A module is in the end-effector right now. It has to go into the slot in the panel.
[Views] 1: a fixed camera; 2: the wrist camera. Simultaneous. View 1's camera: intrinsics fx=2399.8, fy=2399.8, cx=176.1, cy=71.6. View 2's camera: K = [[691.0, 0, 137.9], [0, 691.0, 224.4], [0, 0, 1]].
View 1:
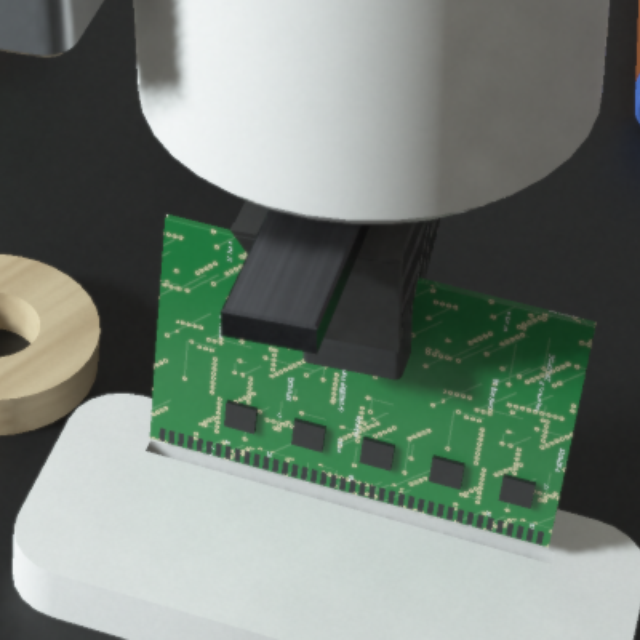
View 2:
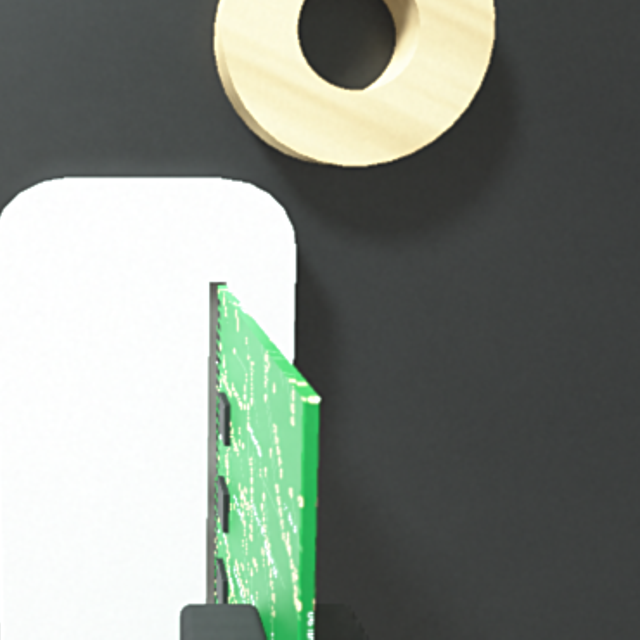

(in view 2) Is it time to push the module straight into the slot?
Yes. It's lined up and straight, so guide it straight in.
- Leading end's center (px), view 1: (346, 490)
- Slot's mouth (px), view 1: (346, 501)
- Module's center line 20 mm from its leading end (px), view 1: (356, 416)
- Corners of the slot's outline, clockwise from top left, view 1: (152, 440), (553, 552), (549, 563), (146, 451)
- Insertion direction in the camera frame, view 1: [-0.06, 0.81, 0.58]
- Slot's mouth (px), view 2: (215, 509)
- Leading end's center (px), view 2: (219, 514)
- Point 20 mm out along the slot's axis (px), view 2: (232, 575)
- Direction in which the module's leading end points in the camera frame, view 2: [-0.02, -0.09, 1.00]
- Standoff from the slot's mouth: 2.5 mm
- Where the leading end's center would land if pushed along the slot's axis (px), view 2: (217, 507)
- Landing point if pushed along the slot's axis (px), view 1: (344, 498)

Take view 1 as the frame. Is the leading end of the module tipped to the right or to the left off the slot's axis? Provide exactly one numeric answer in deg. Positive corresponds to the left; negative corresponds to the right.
0

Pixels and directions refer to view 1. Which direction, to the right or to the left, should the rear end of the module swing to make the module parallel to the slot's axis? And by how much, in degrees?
0°
